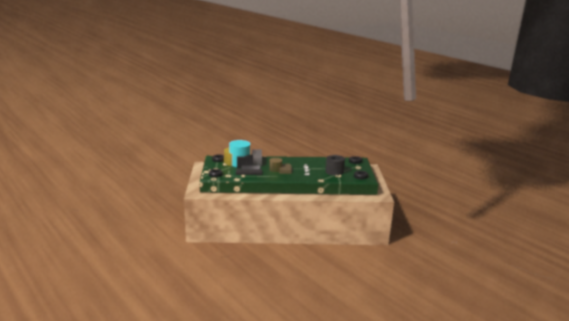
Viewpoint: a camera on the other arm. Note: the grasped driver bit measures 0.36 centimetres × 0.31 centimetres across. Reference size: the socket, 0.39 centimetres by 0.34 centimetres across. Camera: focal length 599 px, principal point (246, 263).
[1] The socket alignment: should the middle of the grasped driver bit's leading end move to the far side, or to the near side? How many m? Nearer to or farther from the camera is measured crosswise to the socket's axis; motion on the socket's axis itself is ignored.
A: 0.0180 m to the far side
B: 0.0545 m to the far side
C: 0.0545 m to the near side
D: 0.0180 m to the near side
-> A
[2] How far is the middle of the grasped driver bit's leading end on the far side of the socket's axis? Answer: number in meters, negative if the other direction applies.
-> -0.0180
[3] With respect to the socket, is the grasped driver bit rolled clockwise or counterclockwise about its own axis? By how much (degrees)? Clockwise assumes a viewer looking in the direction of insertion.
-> Hard to tell from this view: probably between 7° clockwise and 31° counterclockwise. I'd look again from closer, or from another side.
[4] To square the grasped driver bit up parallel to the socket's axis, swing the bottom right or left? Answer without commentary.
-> Left
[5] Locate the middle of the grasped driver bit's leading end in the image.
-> (410, 99)
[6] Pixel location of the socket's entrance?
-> (335, 158)
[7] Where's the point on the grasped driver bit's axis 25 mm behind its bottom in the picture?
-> (406, 12)
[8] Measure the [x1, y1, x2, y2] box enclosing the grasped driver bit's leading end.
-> [404, 98, 415, 101]
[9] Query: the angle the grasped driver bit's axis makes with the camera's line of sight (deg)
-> 74°
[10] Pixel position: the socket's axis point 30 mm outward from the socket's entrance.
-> (342, 72)
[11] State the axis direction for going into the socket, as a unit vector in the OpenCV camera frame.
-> [0.00, 0.86, 0.50]
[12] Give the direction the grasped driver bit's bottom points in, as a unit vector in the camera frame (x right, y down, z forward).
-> [0.18, 0.86, 0.48]
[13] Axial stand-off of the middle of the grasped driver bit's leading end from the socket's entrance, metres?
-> 0.0269 m
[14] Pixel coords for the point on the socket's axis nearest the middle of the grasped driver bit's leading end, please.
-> (341, 81)
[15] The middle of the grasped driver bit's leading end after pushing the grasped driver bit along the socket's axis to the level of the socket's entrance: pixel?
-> (398, 182)
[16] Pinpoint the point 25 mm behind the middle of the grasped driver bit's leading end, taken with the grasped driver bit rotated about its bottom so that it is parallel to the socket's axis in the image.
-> (422, 11)
